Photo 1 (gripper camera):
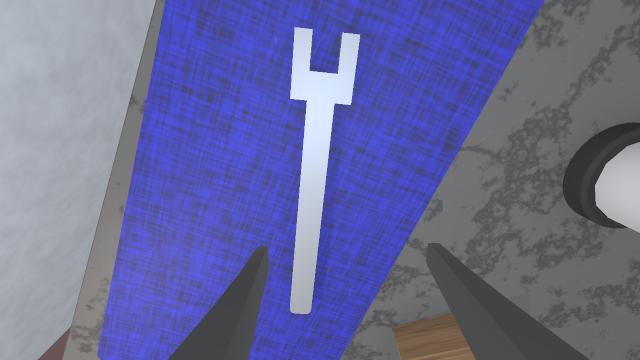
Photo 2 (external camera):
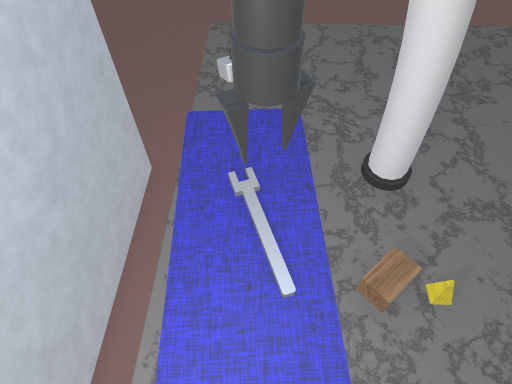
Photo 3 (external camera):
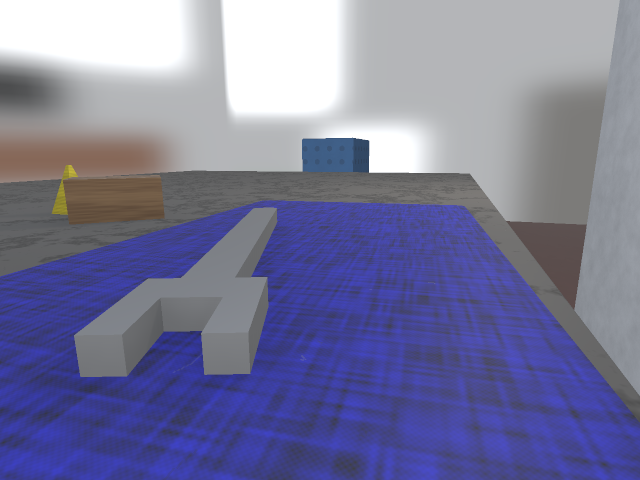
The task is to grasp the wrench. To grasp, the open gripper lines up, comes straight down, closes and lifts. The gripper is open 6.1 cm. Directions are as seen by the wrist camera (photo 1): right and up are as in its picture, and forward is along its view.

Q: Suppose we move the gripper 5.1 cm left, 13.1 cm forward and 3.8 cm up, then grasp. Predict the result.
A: A finger hits the wrench on the way in.

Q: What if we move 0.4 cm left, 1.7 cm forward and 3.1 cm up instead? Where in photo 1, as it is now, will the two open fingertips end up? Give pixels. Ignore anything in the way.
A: (265, 174) and (402, 171)

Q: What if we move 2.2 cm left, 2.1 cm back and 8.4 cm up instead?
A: (186, 5) and (382, 0)

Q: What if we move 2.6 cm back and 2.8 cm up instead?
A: (252, 184) and (460, 179)

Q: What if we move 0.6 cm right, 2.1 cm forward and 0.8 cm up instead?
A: (289, 225) and (422, 222)

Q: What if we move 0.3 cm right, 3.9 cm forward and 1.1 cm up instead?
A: (287, 214) and (403, 211)

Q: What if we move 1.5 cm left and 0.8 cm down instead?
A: (228, 276) and (387, 273)

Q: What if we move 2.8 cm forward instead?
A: (278, 240) and (405, 237)

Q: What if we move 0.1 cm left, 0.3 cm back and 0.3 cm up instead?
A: (265, 250) and (428, 247)
